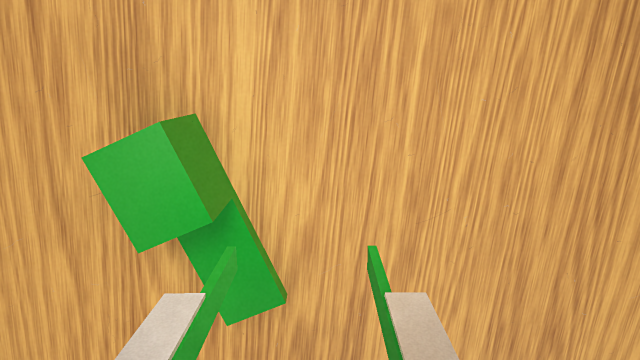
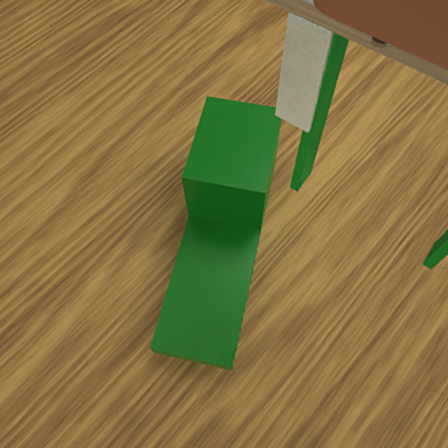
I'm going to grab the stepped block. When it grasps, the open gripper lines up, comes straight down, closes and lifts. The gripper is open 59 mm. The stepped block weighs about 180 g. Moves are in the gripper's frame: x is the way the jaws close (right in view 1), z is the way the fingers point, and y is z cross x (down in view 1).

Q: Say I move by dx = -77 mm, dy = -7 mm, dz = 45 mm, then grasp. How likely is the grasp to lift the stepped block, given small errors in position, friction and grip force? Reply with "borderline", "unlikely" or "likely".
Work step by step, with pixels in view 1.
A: Open fingertips: [117, 212] and [221, 212]
Their height above the table: 47 mm
Way in: clear.
The fingers overlap it by 10 mm from their tips.
Width at the pads: 53 mm
Once gripped, the pads press on it about 10° from head-on.
Weight: about 180 g
Center of mass: [185, 199], 0 mm horizontally from the middle of where it's gripped
The pads can hold that.
Answer: likely

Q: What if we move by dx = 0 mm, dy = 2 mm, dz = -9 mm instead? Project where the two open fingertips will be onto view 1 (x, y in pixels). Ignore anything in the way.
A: [232, 272] and [369, 271]

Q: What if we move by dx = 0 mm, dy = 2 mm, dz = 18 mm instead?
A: [245, 245] and [363, 244]
